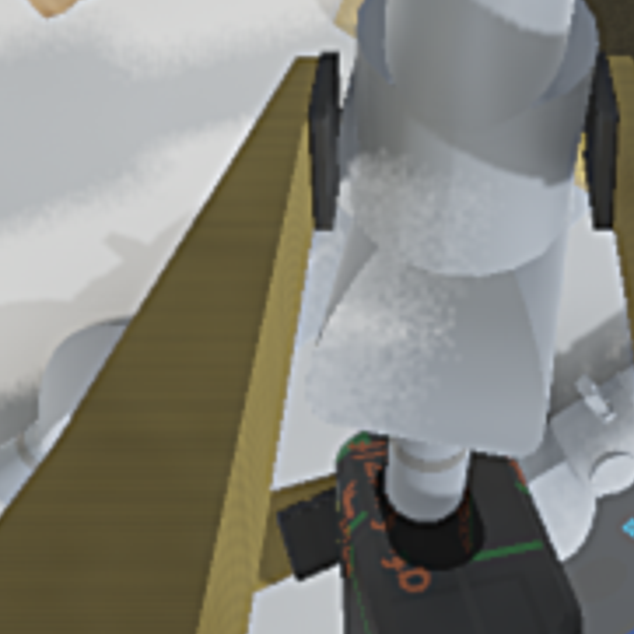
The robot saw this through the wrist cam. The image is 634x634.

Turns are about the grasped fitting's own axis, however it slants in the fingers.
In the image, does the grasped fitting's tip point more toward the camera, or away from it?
away
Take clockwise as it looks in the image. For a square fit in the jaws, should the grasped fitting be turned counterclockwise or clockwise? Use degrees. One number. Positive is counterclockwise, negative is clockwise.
9
